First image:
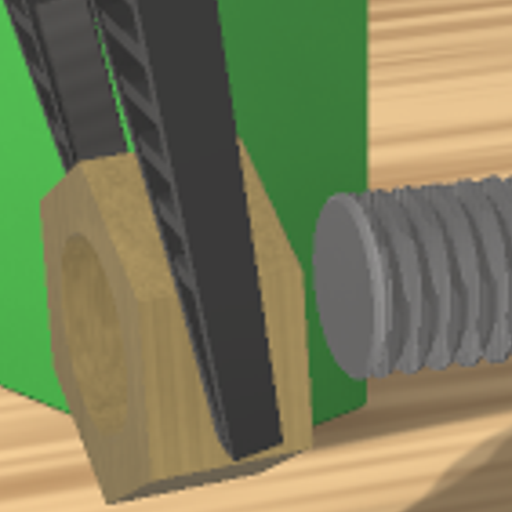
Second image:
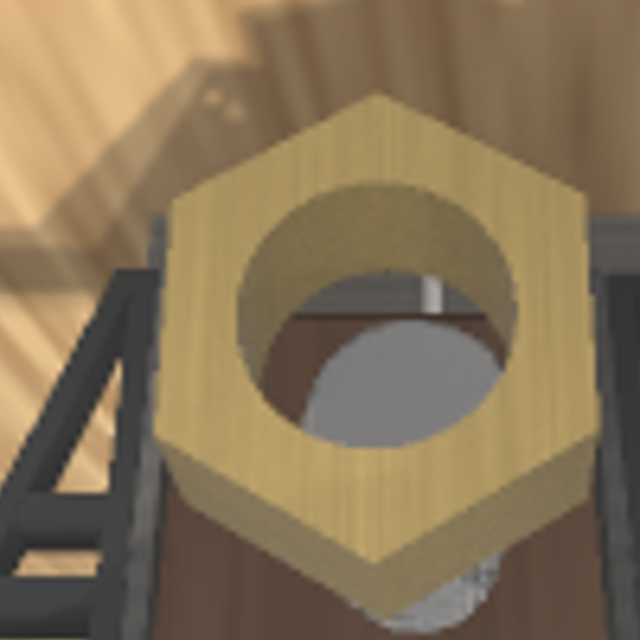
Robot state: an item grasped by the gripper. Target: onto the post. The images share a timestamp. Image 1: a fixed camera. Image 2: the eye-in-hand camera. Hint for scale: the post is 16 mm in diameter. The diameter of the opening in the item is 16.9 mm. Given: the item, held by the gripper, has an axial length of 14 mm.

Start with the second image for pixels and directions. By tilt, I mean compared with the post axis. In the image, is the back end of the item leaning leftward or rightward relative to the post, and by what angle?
Leftward, 1.8°
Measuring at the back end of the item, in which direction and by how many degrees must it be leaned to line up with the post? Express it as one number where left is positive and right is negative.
-1.8°
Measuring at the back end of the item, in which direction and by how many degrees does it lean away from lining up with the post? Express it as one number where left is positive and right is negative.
+1.8°
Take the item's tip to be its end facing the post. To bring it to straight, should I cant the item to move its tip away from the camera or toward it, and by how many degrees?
Tip away from the camera, 3.6°
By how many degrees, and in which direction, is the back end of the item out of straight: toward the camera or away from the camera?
3.6°, away from the camera
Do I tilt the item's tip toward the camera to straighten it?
No.
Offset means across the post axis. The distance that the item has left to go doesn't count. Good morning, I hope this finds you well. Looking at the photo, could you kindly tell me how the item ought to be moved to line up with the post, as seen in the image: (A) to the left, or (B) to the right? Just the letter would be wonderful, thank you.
B
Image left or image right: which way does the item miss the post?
Image left
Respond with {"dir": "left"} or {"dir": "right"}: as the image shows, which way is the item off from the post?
{"dir": "left"}
